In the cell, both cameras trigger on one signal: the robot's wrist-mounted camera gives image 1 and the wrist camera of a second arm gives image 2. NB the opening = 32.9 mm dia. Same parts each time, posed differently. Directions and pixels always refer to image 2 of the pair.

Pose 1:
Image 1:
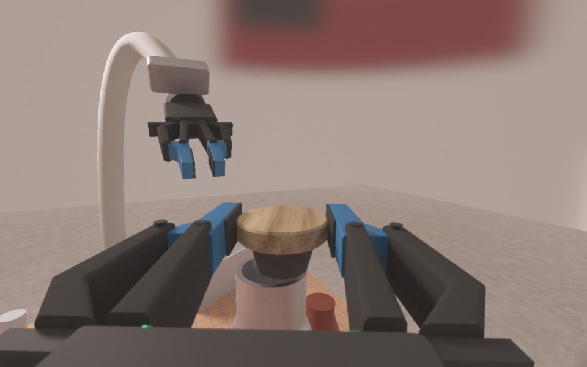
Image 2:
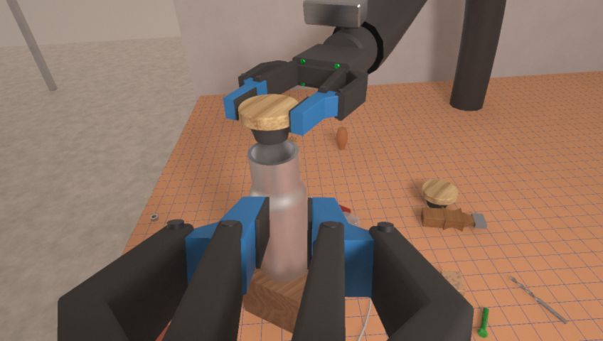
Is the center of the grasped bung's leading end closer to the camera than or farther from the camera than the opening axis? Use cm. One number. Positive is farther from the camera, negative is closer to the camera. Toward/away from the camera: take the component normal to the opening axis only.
1.11

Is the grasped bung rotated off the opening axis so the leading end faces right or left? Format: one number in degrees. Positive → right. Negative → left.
-1

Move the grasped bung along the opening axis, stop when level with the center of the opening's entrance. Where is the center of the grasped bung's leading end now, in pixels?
(272, 143)

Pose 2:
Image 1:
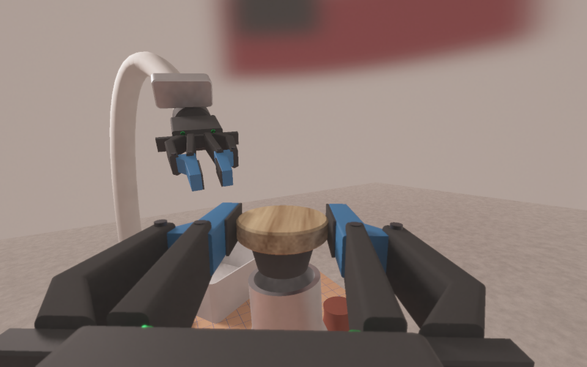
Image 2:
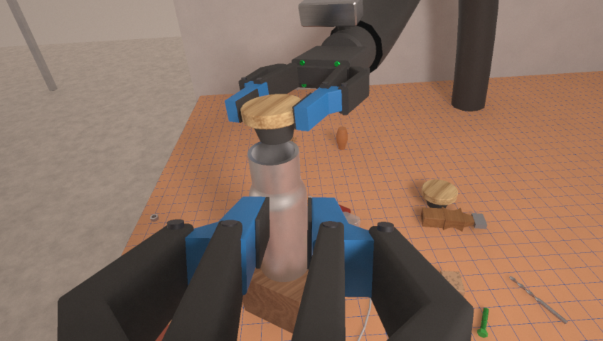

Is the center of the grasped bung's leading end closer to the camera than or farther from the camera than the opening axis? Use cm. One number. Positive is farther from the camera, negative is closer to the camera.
0.54

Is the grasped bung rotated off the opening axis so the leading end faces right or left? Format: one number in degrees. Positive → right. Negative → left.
2

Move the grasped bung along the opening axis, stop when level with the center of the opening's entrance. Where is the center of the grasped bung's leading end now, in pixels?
(277, 147)
